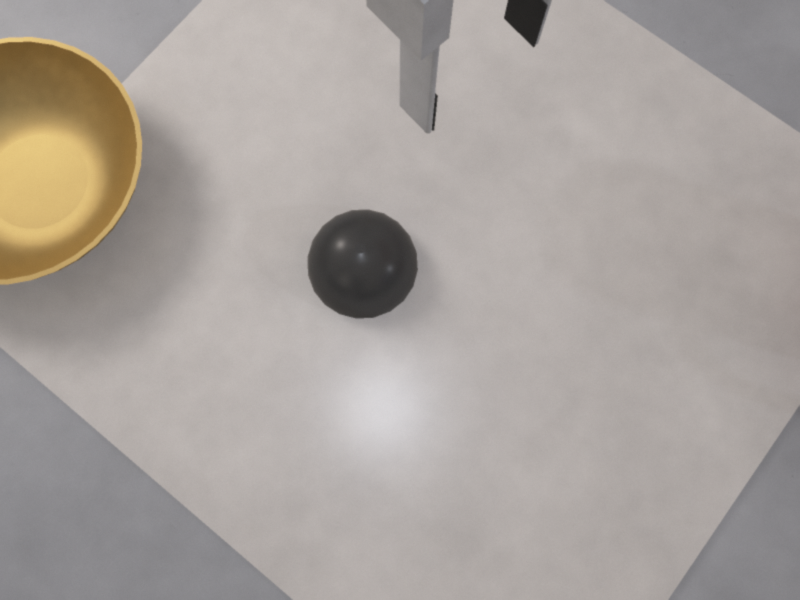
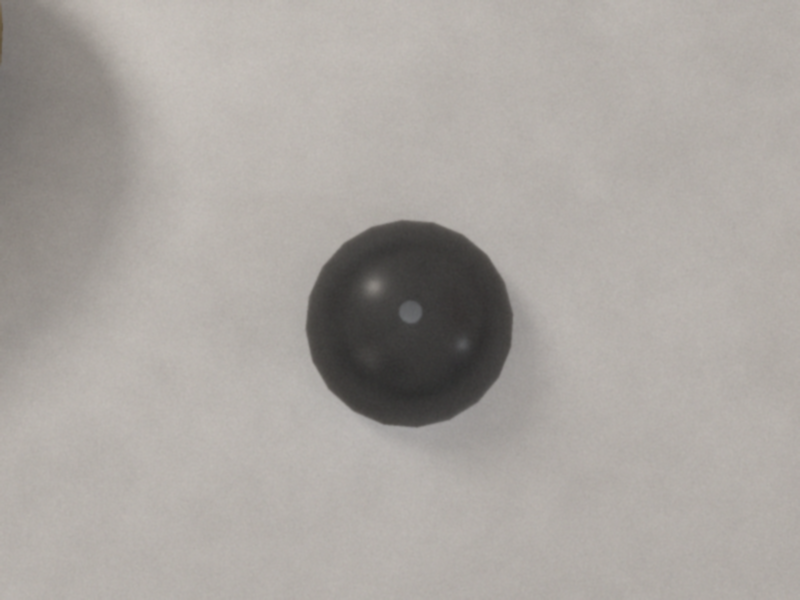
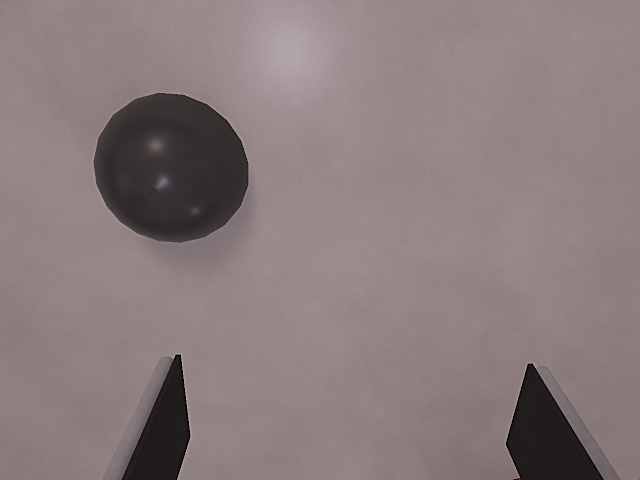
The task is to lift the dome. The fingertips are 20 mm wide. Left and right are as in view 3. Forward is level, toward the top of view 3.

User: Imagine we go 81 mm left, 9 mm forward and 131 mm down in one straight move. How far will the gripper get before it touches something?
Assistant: About 146 mm
